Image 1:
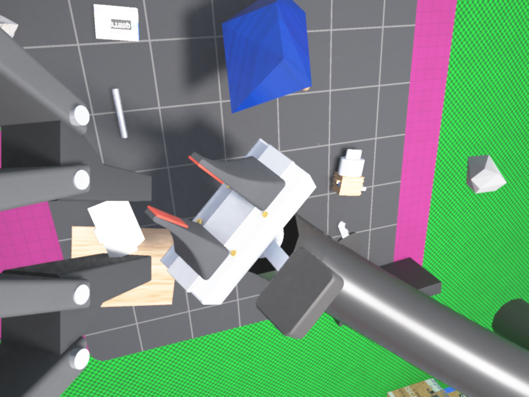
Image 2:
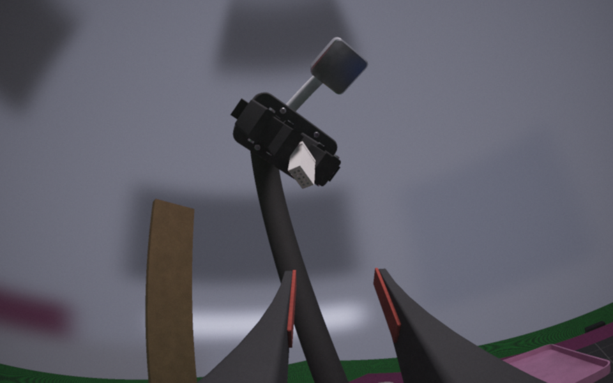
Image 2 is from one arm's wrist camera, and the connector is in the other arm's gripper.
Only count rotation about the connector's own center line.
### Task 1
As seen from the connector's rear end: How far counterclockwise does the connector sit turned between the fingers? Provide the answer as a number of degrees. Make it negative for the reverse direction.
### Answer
22

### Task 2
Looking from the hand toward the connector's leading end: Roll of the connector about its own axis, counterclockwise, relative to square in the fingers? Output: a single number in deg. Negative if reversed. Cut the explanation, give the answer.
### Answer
22

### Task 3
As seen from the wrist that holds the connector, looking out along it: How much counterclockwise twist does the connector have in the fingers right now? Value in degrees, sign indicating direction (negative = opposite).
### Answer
22
